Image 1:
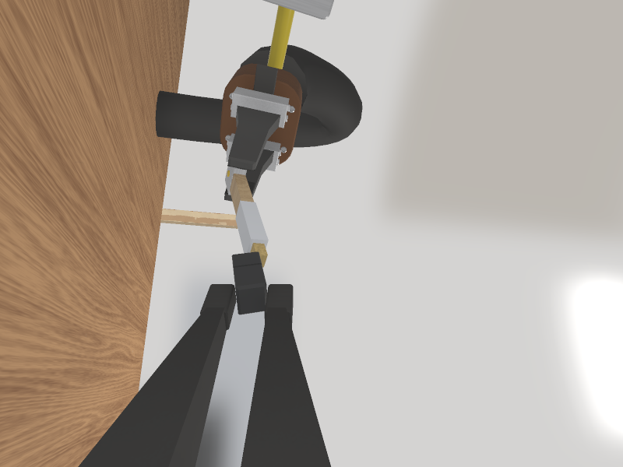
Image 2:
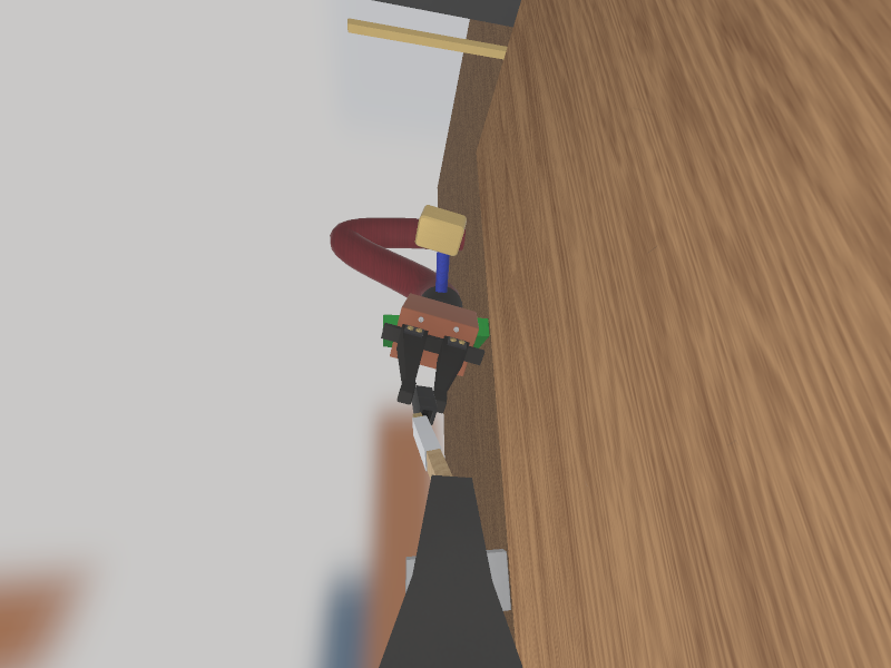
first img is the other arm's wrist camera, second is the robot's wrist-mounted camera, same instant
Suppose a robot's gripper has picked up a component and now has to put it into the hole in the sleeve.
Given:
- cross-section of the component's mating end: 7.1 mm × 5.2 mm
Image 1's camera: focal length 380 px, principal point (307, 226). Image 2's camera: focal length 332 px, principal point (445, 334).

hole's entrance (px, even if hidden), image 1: (246, 265)
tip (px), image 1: (260, 261)
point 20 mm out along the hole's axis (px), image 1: (242, 243)
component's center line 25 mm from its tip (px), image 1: (250, 228)
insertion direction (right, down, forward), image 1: [0.23, 0.45, -0.86]
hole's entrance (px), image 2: (426, 416)
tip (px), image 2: (417, 418)
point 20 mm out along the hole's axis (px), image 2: (431, 438)
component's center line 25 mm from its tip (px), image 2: (426, 441)
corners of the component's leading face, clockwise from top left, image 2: (412, 413), (421, 412), (421, 422), (413, 424)
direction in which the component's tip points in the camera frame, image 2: [-0.28, -0.26, 0.93]
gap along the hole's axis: 2.8 mm
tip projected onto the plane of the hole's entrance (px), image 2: (416, 415)
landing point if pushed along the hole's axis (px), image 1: (261, 264)

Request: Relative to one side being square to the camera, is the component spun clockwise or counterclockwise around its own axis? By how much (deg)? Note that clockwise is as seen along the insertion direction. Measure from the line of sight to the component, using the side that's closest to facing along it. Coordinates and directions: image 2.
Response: Unclear from this view: somewhere between 37° clockwise and 9° clockwise. A closer look or another angle would help.

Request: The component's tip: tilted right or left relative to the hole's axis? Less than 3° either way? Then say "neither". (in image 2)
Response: left

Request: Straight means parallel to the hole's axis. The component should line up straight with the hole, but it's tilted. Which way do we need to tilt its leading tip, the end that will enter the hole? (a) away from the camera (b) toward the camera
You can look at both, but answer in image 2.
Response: b

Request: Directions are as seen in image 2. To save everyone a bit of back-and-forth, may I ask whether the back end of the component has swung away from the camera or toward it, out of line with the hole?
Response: Toward

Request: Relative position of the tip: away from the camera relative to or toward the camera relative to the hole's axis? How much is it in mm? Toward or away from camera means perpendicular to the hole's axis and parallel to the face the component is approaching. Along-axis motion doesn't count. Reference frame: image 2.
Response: 2.1 mm toward

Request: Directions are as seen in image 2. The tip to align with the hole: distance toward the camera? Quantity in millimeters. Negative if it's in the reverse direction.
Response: -2.1

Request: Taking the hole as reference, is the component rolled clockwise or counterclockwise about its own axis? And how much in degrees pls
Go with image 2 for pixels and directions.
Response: 16° counterclockwise

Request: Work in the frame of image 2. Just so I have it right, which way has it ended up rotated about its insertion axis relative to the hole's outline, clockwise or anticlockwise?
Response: Anticlockwise

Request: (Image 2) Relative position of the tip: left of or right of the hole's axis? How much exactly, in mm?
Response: 5.8 mm left

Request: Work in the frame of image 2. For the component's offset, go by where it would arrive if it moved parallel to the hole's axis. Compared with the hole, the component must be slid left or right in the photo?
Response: Right

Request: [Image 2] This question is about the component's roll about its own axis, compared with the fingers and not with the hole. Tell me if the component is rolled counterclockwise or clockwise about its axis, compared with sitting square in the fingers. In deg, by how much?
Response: 6° counterclockwise

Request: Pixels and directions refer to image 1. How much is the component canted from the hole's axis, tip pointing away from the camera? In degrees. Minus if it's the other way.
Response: 10

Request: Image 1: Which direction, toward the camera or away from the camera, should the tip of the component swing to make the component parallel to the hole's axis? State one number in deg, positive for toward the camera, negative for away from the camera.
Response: 10
